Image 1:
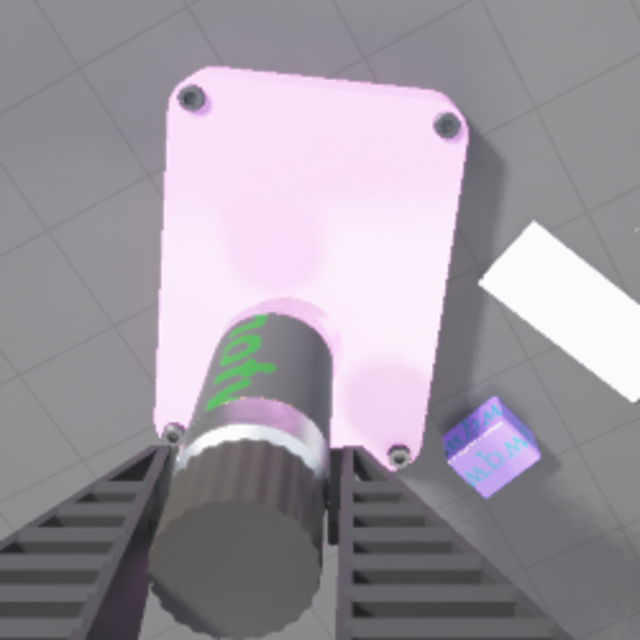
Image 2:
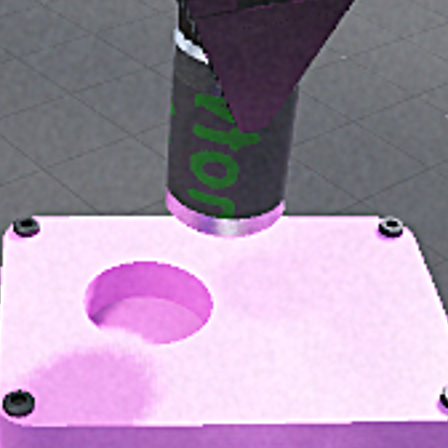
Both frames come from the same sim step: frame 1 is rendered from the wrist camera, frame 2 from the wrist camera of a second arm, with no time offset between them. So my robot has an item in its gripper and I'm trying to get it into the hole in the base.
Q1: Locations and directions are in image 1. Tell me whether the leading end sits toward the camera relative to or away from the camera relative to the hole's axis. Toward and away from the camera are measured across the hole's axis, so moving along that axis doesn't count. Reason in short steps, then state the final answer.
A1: Image 1: leading end at x=275, y=350, hole at x=286, y=349
Image 2: leading end at x=223, y=207, hole at x=148, y=301
Let g be the gap along the axis, d the offset away from image 1's camera, and s the offset to the right in image 1
s ≈ -2.3 mm
In image 1 it looks 0.7 mm out along the axis: 0.53 g + 0.84 d + 0.01 s = 0.7
In image 2 it looks 20.8 mm out along the axis: 0.77 g - 0.64 s = 20.8
Solving: g = 25.1 mm, d = -15.0 mm
So: toward
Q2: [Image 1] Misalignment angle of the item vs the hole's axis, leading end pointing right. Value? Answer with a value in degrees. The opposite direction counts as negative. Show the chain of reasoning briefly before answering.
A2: Leading end at x=275, y=350
50 mm back along its center line: x=239, y=544
If it were straight, that would be at x=233, y=544
The difference has a component of 6.8 px right
At about 6.95 px/mm, that's 6.8 / 6.95 = 1.0 mm
Its tail end leans asin(1.0 / 50) = 1° that way, so its leading end points left
So: -1
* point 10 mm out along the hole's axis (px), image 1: x=281, y=371
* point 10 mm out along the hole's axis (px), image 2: x=150, y=266
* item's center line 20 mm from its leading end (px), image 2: x=231, y=128
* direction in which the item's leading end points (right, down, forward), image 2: [0.01, 0.74, 0.68]
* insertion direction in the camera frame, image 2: [0.01, 0.75, 0.66]
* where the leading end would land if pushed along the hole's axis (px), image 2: x=214, y=298
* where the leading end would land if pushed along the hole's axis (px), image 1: x=288, y=295
